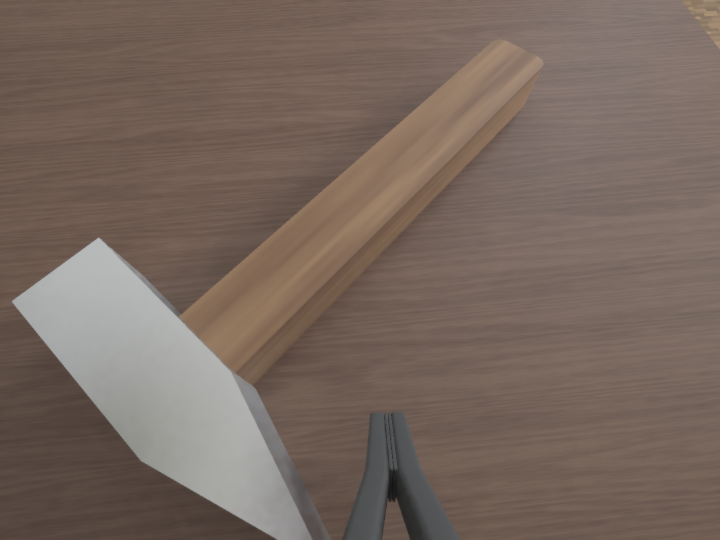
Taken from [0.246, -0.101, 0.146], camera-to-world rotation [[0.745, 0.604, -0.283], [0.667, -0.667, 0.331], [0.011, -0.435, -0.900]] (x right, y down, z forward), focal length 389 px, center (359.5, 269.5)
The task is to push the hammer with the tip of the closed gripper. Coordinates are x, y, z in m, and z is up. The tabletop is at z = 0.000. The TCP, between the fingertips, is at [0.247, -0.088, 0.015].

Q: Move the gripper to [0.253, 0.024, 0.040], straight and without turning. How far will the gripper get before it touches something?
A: All the way
